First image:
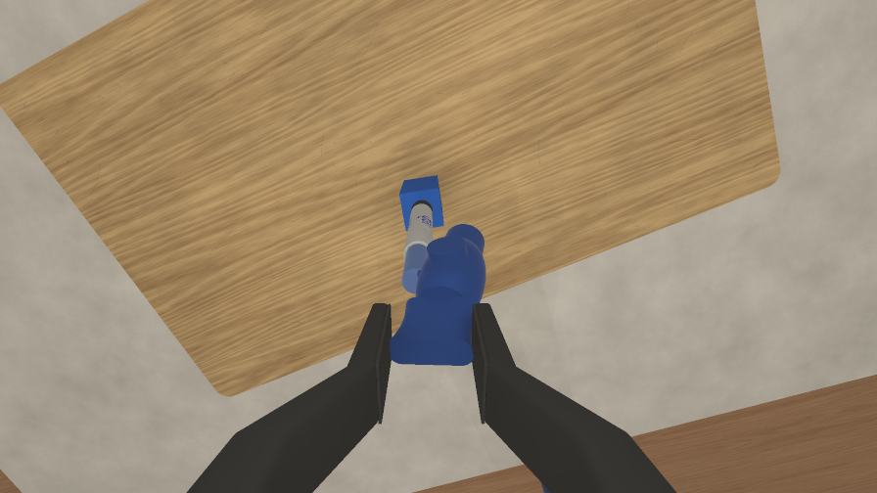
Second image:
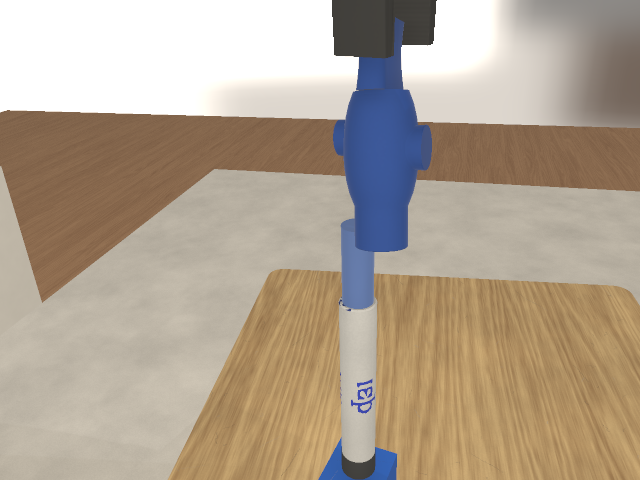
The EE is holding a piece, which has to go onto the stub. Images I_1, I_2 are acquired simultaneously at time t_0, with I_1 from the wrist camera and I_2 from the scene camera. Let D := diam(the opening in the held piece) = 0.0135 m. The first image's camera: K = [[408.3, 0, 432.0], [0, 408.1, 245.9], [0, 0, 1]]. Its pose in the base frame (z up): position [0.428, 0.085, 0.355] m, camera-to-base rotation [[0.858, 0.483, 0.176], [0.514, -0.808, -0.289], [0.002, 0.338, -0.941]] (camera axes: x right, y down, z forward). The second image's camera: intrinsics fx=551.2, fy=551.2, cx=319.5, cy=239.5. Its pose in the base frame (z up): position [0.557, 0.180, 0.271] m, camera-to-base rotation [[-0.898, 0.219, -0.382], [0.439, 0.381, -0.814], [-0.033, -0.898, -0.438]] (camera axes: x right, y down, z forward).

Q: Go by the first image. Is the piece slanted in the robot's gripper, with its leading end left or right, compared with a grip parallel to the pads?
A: right

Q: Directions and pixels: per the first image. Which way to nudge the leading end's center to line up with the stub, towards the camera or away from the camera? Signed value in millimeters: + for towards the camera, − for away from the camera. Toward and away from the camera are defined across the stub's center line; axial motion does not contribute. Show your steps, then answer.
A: The first image: leading end at [464, 242], stub at [415, 281]
The second image: leading end at [381, 246], stub at [357, 225]
Let g be the gap along the axis, d the offset away from the first image's camera, and s the offset to the right in the first image
s ≈ 22.5 mm
In the first image it looks -18.5 mm out along the axis: 0.42 g + 0.9 d - 0.13 s = -18.5
In the second image it looks -7.0 mm out along the axis: 0.91 g + 0.19 d - 0.37 s = -7.0
Solving: g = 5.6 mm, d = -19.9 mm
So: -19.9

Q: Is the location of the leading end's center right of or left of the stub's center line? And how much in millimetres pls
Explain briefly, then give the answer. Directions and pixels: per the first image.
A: Leading end at [464, 242], stub at [415, 281]
Gap along the axis ≈ 5.5 mm
Pushed straight on, it lands at [463, 237]
Its miss has a component of 49.9 px right
Scale that way ≈ 2.21 px/mm
Offset = 49.9 / 2.21 = 22.6 mm
So: 22.6 mm right

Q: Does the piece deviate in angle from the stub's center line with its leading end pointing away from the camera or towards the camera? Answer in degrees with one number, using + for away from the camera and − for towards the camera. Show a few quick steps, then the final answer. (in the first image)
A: Leading end at [464, 242]
50 mm back along its center line: [442, 310]
If it were straight, that would be at [476, 294]
The difference has a component of 16.6 px away from the camera
At about 2.8 px/mm, that's 16.6 / 2.8 = 5.9 mm
Its rear end leans asin(5.9 / 50) = 7° that way, so its leading end points towards the camera
So: -7

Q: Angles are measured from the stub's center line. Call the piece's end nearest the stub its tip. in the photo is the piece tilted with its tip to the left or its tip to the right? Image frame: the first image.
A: right

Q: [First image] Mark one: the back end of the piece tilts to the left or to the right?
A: left
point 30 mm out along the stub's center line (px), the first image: [413, 313]
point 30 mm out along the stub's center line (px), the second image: [357, 148]
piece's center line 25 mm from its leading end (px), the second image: [381, 169]
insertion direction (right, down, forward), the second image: [0.03, 0.90, 0.44]
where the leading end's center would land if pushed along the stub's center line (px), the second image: [380, 261]

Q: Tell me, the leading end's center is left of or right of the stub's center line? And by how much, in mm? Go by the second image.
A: 8.3 mm right

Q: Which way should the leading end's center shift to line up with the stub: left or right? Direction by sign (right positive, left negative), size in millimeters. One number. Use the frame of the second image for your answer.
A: -8.3

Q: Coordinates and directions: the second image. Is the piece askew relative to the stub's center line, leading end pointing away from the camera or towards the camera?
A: towards
